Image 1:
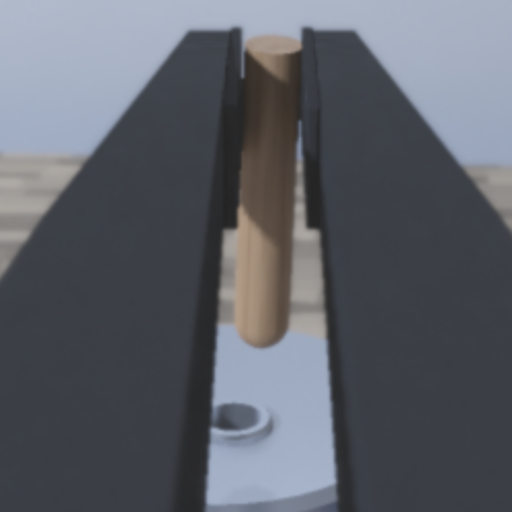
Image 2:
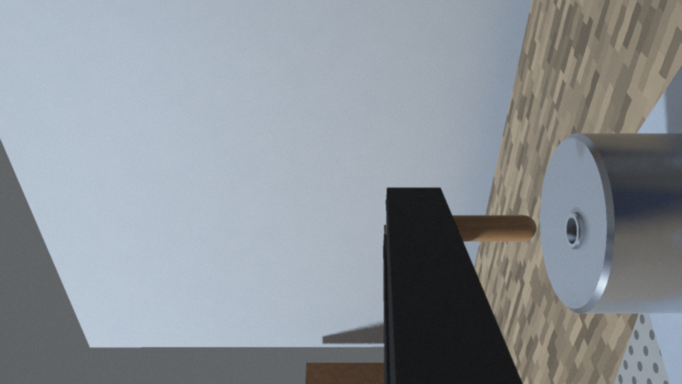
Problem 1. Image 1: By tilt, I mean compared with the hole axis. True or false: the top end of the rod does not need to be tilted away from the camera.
False
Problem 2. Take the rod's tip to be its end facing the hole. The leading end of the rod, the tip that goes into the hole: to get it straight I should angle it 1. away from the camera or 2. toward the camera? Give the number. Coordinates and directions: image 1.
2
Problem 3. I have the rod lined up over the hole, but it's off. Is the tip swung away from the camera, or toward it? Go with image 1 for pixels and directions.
Away from the camera.
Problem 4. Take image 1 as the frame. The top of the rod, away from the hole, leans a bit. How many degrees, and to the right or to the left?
2° to the right
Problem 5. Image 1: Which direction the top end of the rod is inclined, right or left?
It is inclined to the right.
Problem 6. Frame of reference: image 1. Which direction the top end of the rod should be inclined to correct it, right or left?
It should be inclined to the left.
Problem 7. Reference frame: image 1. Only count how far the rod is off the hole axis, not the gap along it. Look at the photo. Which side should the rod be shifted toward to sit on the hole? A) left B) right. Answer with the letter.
A
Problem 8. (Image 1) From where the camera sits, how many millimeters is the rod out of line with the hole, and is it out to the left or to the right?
3 mm, to the right
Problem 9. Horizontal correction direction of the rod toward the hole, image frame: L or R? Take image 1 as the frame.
L
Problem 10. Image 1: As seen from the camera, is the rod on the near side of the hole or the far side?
near
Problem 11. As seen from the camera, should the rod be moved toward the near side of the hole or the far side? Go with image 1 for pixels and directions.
far
